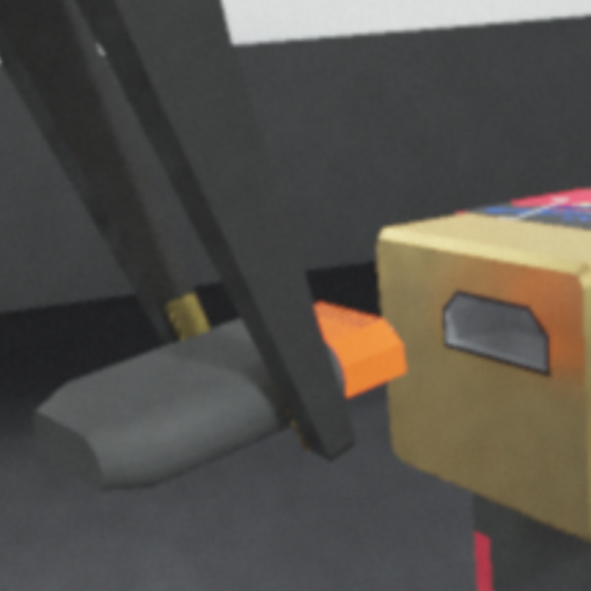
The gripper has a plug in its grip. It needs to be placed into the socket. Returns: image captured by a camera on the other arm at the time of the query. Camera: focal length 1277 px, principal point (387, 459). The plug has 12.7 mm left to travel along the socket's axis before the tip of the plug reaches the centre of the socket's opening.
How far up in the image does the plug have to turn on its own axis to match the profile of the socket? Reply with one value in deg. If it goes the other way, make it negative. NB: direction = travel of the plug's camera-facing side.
2
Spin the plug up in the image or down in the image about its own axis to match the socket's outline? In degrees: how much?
Up, 2 degrees
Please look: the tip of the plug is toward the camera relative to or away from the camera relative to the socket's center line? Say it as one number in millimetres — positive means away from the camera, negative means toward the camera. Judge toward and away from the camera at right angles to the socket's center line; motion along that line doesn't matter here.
16
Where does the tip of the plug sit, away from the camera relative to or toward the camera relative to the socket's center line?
Away
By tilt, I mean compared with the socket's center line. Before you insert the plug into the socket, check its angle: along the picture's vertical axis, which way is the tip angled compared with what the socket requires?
Up
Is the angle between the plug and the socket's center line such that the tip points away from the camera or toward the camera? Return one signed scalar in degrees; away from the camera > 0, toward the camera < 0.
2
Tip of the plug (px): (356, 333)
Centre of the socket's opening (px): (493, 329)
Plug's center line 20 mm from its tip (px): (243, 379)
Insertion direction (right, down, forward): [0.84, -0.24, 0.49]
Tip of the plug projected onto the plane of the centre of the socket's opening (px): (426, 318)
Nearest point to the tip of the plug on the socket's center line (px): (419, 346)
